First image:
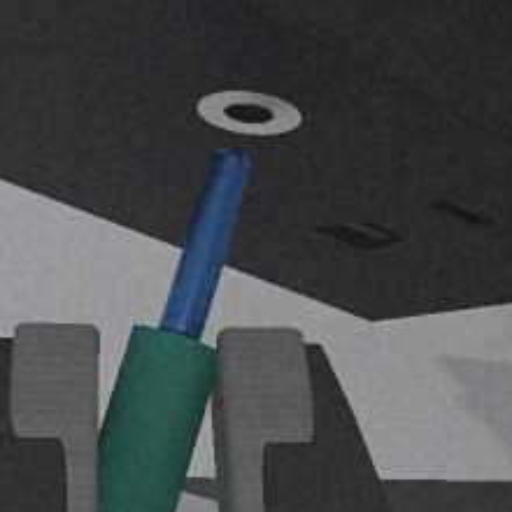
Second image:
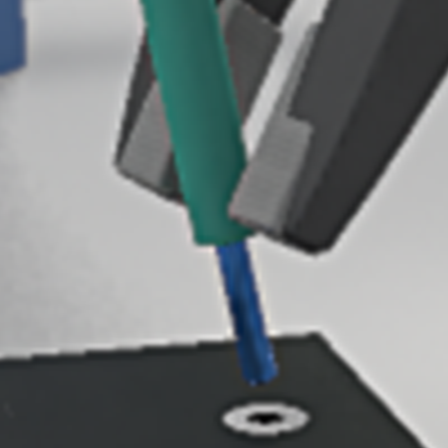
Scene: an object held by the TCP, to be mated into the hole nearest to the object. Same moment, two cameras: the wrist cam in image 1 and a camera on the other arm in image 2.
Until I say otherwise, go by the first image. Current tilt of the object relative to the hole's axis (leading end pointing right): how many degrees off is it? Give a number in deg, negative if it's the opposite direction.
10

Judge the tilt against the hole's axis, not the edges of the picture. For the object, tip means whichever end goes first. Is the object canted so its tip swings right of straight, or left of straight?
Right

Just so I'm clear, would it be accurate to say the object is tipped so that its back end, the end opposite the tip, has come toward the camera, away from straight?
No

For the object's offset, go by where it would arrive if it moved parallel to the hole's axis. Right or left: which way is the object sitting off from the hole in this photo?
left

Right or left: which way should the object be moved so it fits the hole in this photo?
right

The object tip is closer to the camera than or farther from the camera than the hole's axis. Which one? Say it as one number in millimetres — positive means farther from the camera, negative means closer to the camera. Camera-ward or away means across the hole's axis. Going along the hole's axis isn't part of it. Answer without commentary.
0

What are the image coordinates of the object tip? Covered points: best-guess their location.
(234,155)

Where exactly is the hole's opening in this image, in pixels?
(248,113)

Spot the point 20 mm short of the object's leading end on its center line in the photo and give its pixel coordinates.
(170,361)

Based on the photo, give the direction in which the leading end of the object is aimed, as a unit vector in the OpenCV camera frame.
[0.31, -0.91, 0.27]

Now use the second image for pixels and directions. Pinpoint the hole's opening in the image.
(265,418)

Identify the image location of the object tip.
(261,380)

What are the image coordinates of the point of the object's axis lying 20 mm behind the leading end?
(225,219)

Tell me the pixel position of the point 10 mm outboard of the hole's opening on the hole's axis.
(264,338)

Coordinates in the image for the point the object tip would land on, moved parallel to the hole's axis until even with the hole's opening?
(261,416)

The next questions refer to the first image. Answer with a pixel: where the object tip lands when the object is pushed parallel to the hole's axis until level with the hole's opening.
(240,111)
